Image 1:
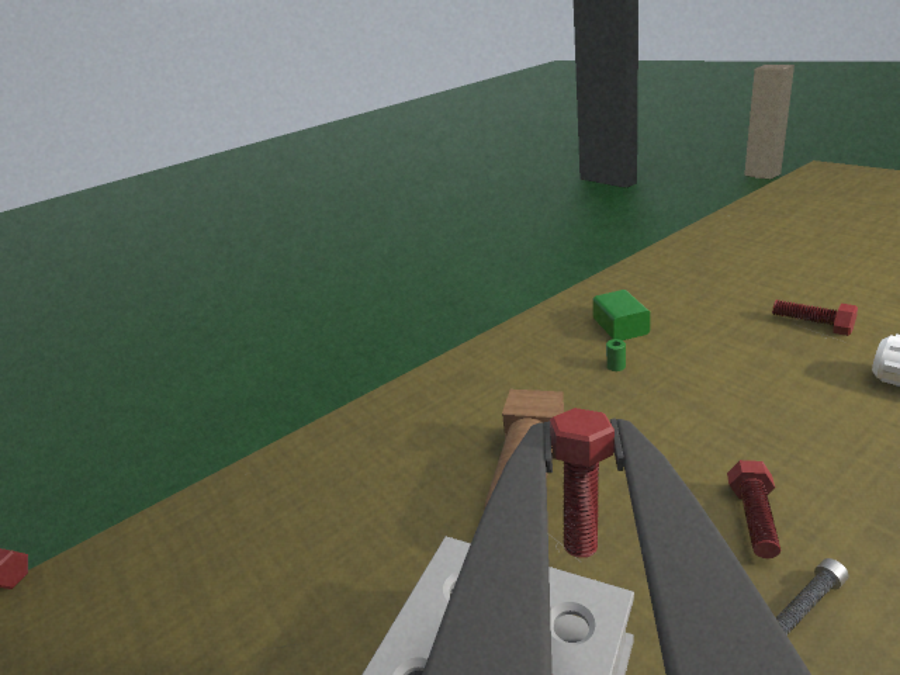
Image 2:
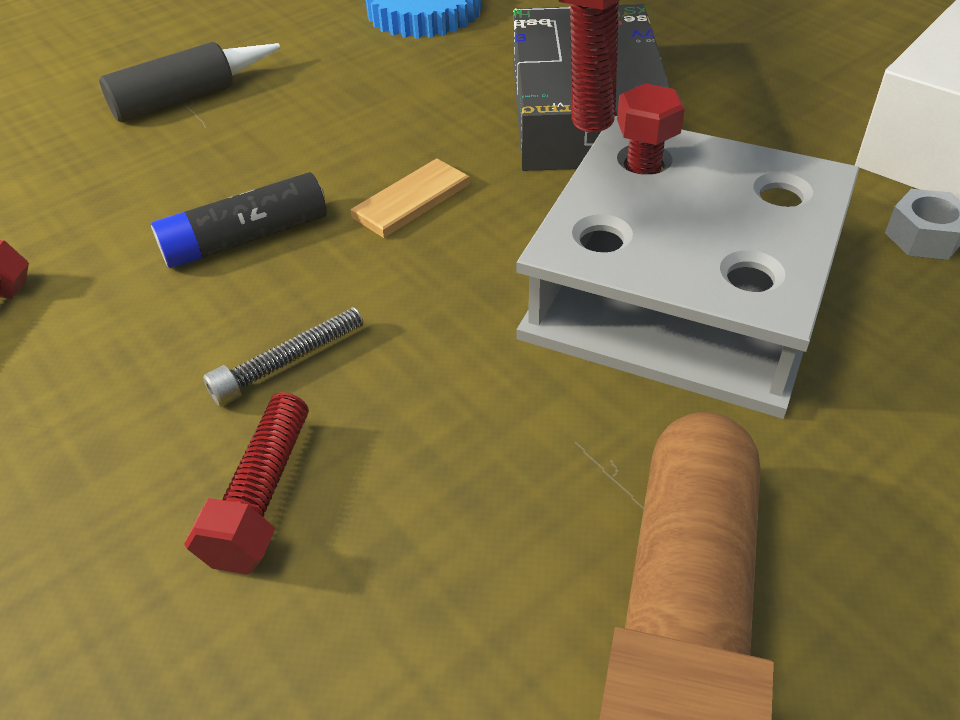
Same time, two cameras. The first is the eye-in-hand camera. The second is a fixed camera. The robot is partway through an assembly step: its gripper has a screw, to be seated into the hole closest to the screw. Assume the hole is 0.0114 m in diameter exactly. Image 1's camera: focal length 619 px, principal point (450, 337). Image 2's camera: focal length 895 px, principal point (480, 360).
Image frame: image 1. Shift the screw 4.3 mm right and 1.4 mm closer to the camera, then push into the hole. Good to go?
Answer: Not yet. That move goes the wrong way. Tilt the screw's tail end 3° left and 9° closer to the camera, pivoting on its tip. Shift the screw 4.3 mm left and 1.4 mm closer to the camera. Then push it straight in.
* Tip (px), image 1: (580, 547)
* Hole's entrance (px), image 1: (570, 622)
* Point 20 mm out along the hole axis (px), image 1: (567, 581)
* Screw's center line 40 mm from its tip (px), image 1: (581, 429)
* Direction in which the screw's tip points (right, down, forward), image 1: [0.07, 0.93, 0.37]
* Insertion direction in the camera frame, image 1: [0.14, 0.86, 0.50]
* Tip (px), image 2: (593, 118)
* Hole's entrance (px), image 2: (602, 232)
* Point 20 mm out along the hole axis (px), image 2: (608, 166)
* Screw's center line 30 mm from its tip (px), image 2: (594, 0)
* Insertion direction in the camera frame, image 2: [0.03, 0.69, 0.73]
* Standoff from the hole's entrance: 33.8 mm
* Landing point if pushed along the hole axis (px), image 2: (585, 236)
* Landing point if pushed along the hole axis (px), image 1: (584, 618)
